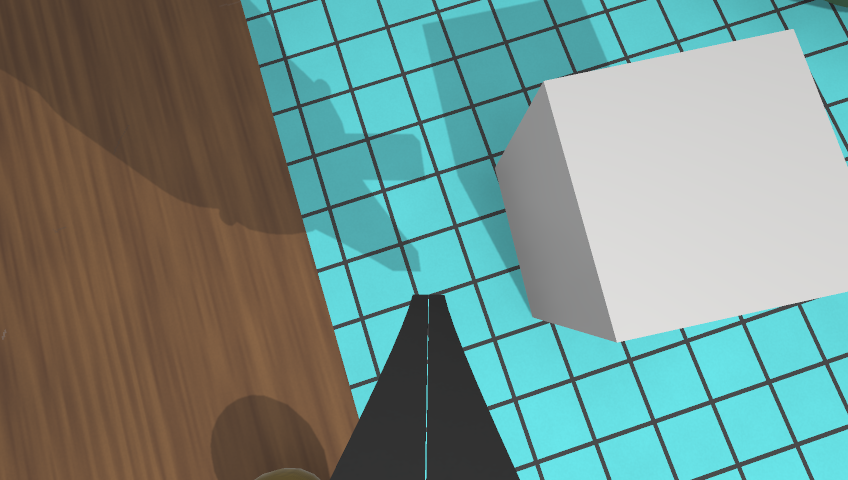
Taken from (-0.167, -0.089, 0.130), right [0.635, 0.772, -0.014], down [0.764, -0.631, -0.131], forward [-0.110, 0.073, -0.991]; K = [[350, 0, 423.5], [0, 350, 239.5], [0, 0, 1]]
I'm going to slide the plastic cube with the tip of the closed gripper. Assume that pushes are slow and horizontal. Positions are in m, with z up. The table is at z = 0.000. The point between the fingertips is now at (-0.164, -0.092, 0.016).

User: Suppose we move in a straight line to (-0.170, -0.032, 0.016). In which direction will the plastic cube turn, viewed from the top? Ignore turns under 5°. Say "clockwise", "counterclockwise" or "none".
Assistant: clockwise

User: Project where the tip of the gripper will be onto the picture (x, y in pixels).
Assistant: (554, 169)
